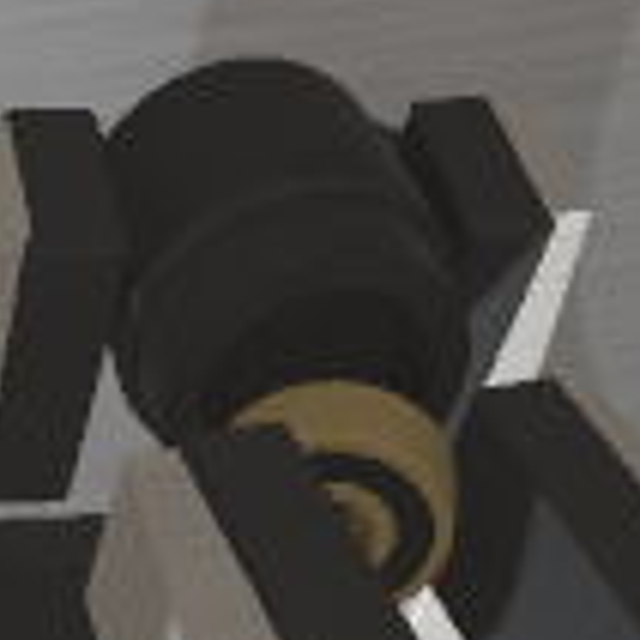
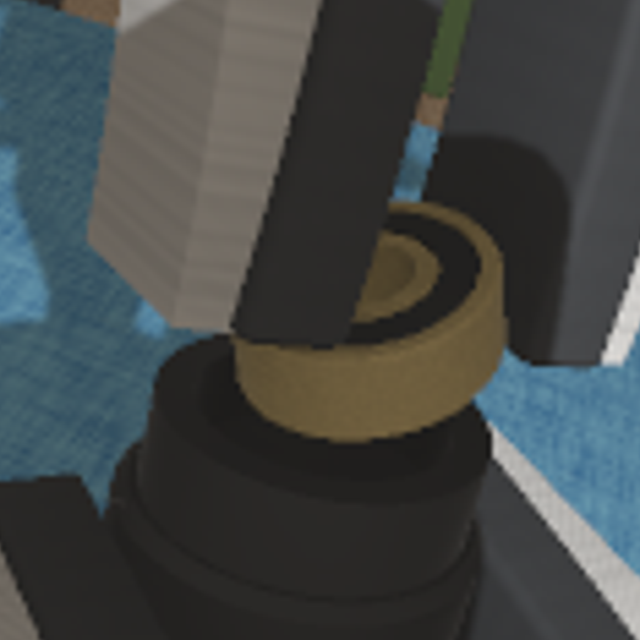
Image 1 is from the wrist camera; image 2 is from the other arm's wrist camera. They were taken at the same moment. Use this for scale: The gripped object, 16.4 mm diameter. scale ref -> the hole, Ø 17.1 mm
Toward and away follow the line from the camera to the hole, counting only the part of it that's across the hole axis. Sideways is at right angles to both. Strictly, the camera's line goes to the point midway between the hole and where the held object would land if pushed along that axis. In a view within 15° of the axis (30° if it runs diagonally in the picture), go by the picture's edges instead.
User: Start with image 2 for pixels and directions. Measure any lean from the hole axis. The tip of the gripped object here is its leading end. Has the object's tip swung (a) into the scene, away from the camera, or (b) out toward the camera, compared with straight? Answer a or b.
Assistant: a
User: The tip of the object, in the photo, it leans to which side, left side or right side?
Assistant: right
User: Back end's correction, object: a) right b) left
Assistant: a
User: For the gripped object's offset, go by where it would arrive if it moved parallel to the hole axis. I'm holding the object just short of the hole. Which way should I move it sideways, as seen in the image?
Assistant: Left.
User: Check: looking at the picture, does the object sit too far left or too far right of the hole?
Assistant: Too far right
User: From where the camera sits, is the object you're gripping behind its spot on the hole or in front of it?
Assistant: In front
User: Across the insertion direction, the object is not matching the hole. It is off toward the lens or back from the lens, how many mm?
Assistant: Toward the lens, 2.3 mm.
